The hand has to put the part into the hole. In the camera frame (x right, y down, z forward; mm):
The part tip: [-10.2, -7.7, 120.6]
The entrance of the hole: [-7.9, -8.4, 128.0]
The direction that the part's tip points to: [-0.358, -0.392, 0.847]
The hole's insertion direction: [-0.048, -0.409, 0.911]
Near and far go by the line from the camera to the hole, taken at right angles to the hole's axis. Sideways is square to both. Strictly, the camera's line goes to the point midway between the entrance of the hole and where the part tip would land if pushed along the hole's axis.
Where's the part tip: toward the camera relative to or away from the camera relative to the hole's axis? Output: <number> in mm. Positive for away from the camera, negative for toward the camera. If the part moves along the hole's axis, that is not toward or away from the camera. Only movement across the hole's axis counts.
-2.2
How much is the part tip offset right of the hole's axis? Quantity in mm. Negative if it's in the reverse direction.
-2.8
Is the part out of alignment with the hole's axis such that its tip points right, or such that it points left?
left
